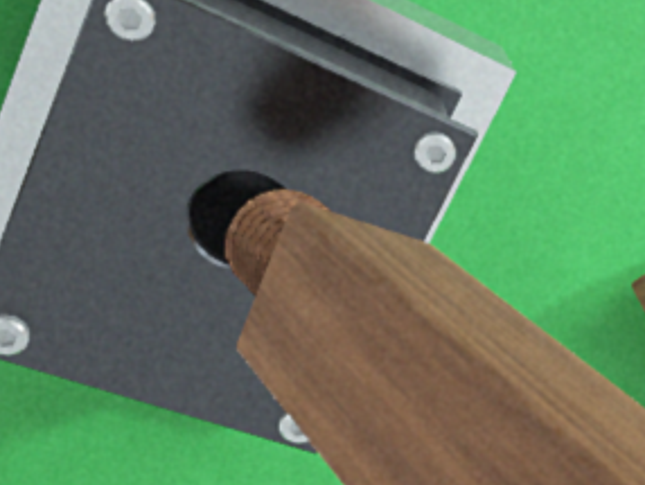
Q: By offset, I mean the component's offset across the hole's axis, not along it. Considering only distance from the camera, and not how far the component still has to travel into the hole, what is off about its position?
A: It is too close to the camera
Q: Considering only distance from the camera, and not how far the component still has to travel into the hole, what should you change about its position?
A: Move it farther from the camera
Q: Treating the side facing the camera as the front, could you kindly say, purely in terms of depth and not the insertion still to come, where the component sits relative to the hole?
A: In front of it
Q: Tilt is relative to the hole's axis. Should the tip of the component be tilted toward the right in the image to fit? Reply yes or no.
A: yes
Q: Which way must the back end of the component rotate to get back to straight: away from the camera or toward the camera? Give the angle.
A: Away from the camera, 5.8°
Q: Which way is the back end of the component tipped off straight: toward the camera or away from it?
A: The back end is tipped toward the camera.
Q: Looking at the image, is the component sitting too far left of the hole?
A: No
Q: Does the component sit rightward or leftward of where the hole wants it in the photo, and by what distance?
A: Rightward, 5.4 mm
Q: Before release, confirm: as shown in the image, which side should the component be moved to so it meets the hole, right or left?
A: Left
